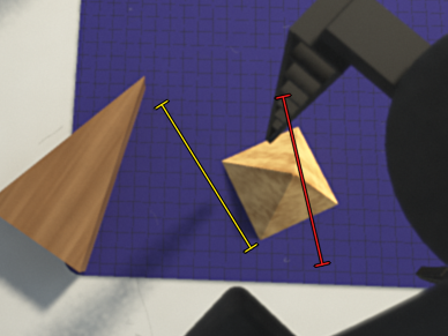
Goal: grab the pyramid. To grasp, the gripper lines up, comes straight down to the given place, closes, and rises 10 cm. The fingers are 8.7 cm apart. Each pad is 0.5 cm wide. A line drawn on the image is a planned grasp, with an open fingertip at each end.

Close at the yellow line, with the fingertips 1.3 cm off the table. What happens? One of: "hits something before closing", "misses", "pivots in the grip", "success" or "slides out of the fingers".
misses
